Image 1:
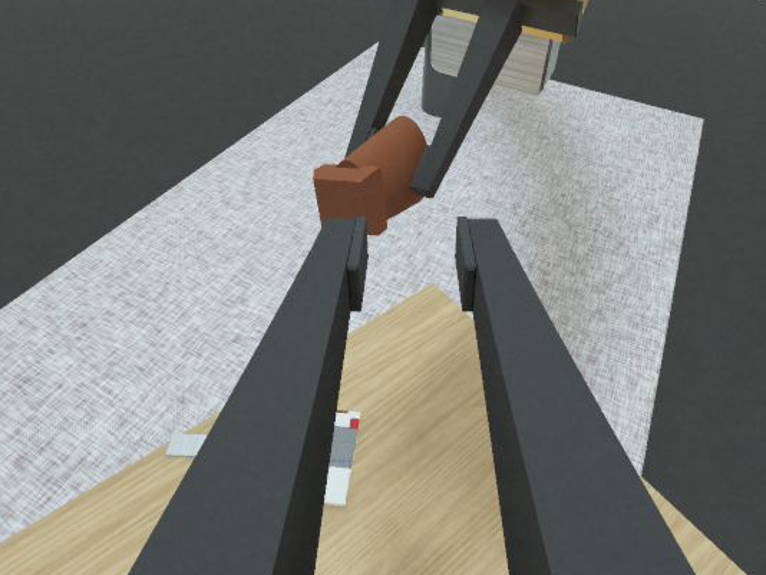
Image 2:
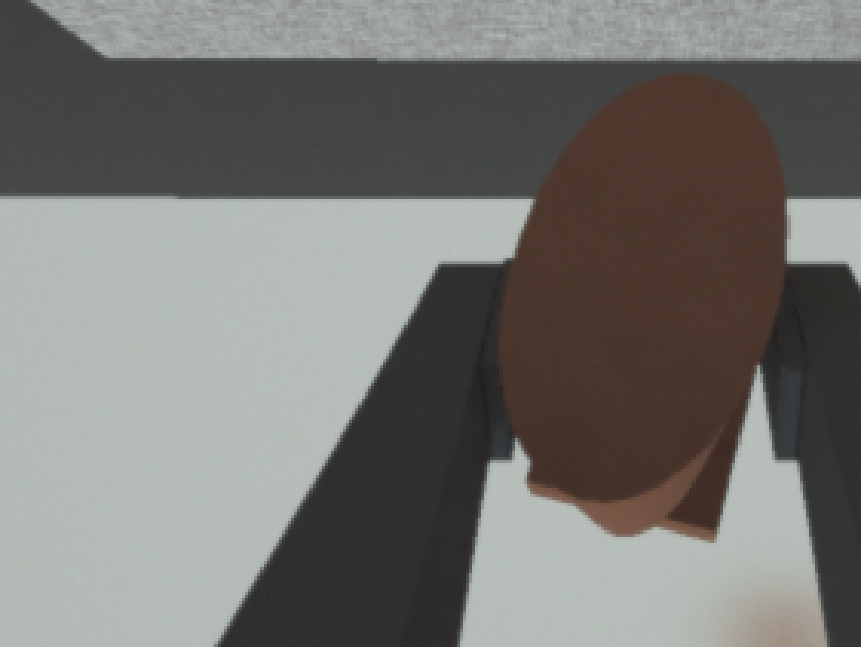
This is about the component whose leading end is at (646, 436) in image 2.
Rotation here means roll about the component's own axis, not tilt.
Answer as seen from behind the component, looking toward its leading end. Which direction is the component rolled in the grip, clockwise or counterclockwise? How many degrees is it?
14.9° clockwise
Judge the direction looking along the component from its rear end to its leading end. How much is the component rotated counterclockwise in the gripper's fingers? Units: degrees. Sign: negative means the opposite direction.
-14.9
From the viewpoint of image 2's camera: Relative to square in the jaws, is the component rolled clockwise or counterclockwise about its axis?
Clockwise
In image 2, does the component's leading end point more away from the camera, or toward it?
Away
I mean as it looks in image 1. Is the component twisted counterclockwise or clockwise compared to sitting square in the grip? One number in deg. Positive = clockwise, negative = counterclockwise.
-14.9
